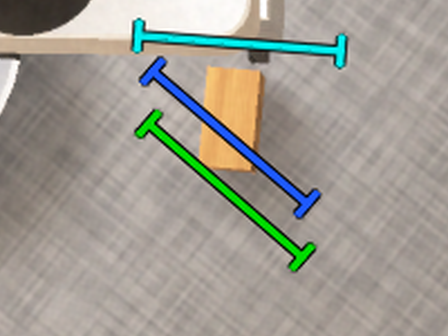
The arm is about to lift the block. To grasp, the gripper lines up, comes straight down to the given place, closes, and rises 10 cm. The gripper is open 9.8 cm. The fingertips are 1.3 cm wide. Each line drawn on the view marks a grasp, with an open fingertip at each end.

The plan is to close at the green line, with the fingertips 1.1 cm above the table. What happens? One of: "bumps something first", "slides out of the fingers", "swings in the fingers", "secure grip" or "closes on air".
slides out of the fingers
